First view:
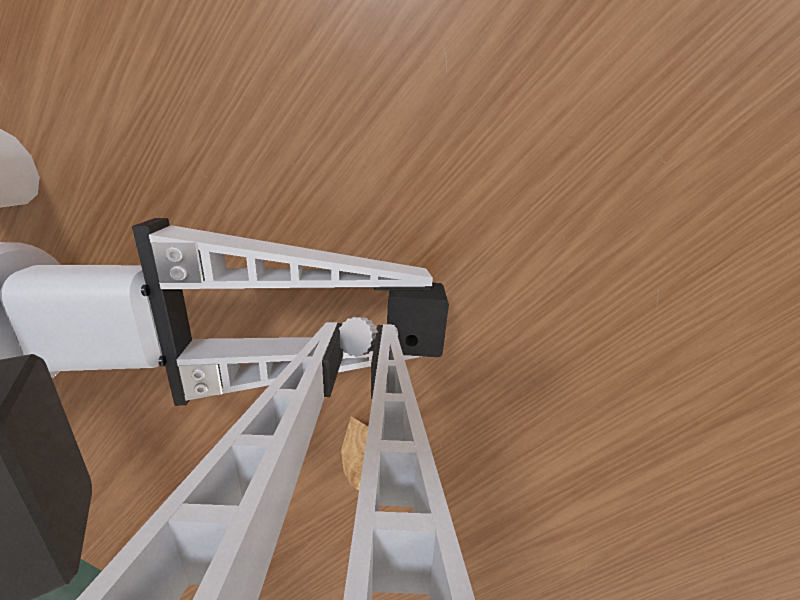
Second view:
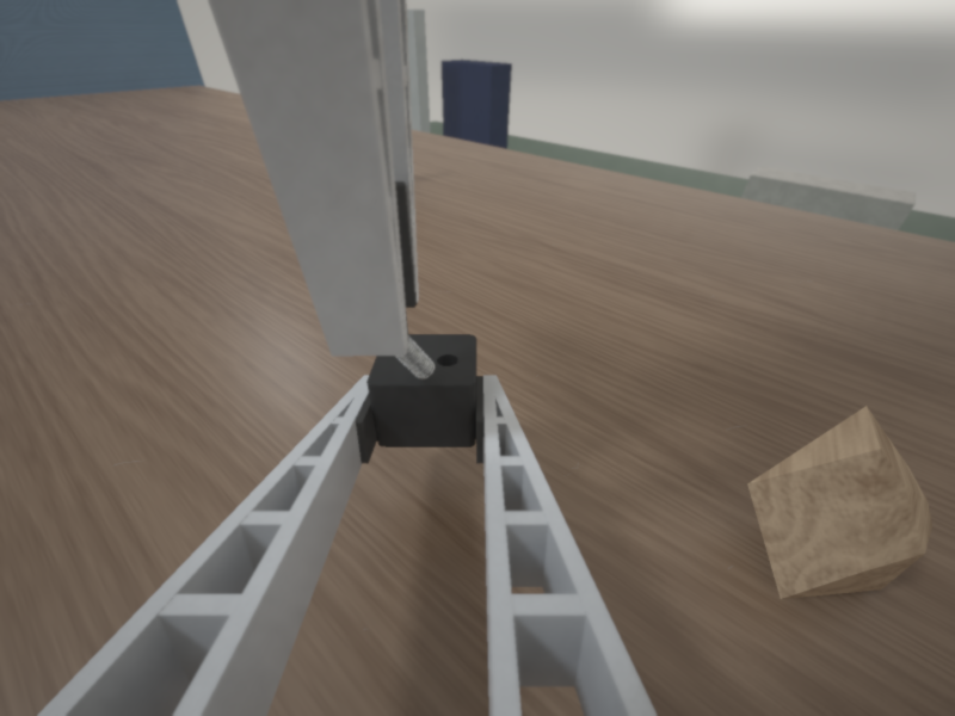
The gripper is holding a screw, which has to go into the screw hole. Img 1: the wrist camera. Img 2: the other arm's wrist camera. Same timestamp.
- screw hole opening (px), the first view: [411, 340]
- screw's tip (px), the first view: [392, 332]
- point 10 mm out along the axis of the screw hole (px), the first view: [411, 351]
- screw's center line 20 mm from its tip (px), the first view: [373, 334]
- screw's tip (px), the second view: [425, 369]
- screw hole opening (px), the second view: [447, 360]
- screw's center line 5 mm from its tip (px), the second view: [416, 360]
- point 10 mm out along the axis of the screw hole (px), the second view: [446, 330]
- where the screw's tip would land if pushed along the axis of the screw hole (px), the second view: [425, 378]
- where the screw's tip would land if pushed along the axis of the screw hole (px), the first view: [392, 329]
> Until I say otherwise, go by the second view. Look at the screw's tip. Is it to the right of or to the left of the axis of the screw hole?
left
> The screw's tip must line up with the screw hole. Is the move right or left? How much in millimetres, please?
6.5 mm right
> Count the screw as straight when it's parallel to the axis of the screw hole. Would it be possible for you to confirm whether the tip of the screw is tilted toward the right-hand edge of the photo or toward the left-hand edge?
It is tilted toward the right-hand edge.
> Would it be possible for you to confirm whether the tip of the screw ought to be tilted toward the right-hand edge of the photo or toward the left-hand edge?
It ought to be tilted toward the left-hand edge.
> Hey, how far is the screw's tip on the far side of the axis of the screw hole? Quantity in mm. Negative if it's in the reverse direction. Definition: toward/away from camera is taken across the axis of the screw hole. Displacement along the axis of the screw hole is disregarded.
-8.5
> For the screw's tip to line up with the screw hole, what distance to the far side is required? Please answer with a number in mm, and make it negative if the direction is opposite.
8.5
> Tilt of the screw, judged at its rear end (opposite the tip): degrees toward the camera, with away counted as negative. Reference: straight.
21°
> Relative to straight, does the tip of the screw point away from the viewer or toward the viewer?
away
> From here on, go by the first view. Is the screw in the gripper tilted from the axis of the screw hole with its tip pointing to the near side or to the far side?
far side
